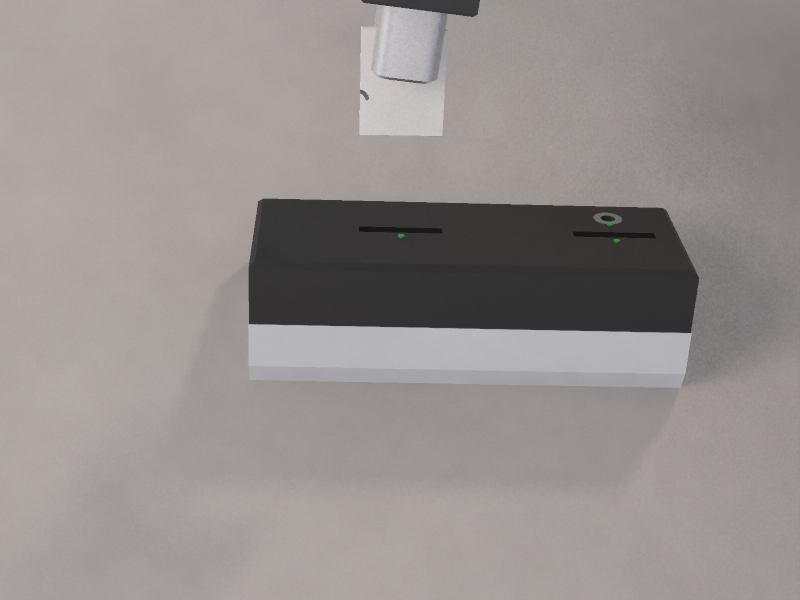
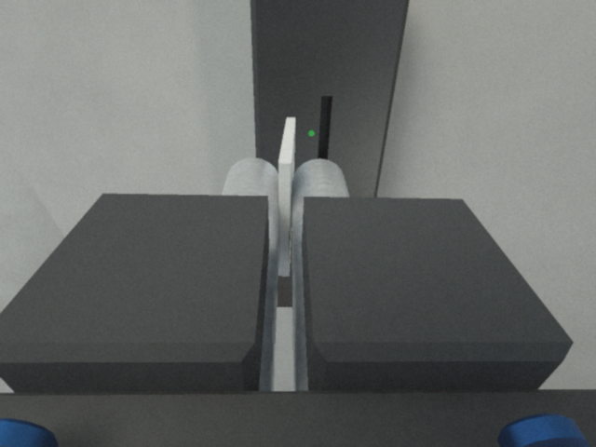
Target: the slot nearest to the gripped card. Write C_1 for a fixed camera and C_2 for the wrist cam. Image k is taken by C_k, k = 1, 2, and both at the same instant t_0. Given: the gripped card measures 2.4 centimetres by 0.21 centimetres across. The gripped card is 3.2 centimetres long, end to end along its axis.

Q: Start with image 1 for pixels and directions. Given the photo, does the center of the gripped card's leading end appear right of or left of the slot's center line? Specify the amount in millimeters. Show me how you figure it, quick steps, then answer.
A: Leading end at (400,134), slot at (400,229)
Gap along the axis ≈ 36.2 mm
Pushed straight in, it lands at (396,247)
Its miss has a component of 3.9 px left
Scale that way ≈ 3.27 px/mm
Offset = 3.9 / 3.27 = 1.2 mm
Answer: 1.2 mm left
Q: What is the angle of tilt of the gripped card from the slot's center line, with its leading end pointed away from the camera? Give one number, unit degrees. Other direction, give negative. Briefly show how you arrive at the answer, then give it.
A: Leading end at (400,134)
10 mm back along its center line: (401,102)
If it were straight, that would be at (402,101)
The difference has a component of 0.5 px toward the camera
At about 1.19 px/mm, that's 0.5 / 1.19 = 0.4 mm
Its rear end leans asin(0.4 / 10) = 2° that way, so its leading end points away from the camera
Answer: 2
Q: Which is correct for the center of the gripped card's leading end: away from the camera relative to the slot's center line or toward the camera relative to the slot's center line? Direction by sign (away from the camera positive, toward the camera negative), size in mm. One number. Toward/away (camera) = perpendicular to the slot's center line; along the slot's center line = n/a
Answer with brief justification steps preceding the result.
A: Image 1: leading end at (400,134), slot at (400,229)
Image 2: leading end at (290,163), slot at (324,133)
Let g be the gap along the axis, d the offset away from image 1's camera, and s the offset to the right in image 1
s ≈ -1.2 mm
In image 1 it looks 27.5 mm out along the axis: 0.91 g + 0.42 d = 27.5
In image 2 it looks -11.0 mm across the axis (right is positive): 0.91 d - 0.42 s = -11.0
Solving: g = 36.1 mm, d = -12.6 mm
Answer: -12.6
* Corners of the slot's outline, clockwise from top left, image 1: (359,226), (441,228), (442,233), (359,231)
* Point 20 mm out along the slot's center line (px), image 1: (403,170)
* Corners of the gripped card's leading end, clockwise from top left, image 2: (286,117), (295,117), (293,204), (285,204)
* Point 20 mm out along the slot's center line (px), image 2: (330,151)
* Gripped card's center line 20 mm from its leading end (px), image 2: (287,196)
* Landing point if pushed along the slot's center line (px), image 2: (289,127)
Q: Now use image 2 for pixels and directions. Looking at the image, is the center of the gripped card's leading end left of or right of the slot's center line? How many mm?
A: 11.9 mm left
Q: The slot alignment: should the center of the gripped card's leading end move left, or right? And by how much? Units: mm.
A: 11.9 mm right
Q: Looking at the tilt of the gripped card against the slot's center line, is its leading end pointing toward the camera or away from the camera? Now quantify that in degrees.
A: 1 deg away
